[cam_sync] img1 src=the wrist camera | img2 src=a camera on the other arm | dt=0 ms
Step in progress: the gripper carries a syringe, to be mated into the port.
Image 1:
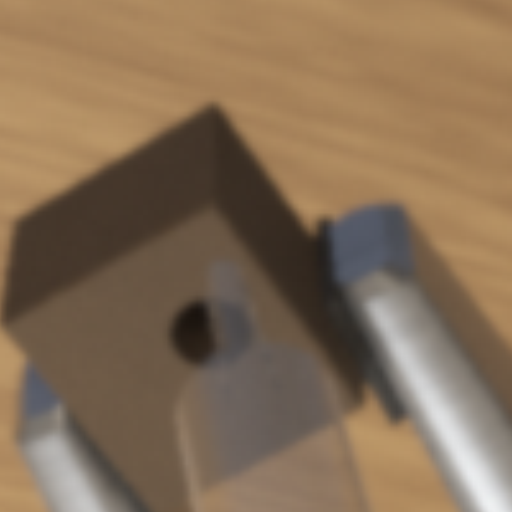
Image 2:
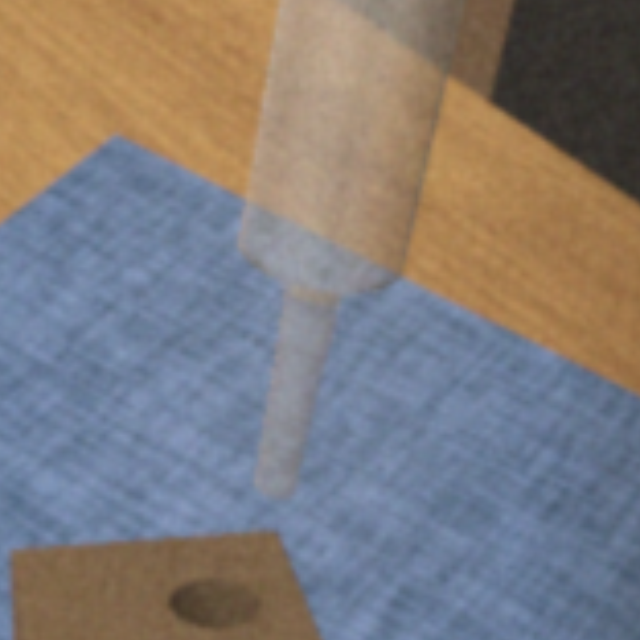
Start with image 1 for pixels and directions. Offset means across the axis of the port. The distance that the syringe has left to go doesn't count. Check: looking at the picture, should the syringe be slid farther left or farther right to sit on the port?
Farther left
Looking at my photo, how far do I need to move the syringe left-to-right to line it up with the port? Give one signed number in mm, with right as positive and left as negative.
-1 mm
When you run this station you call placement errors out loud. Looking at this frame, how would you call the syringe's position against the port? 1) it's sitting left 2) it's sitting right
2
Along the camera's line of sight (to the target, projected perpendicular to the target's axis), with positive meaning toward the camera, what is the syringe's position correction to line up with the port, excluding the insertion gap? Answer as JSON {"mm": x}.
{"mm": -9}
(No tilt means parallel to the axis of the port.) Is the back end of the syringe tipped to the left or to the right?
right
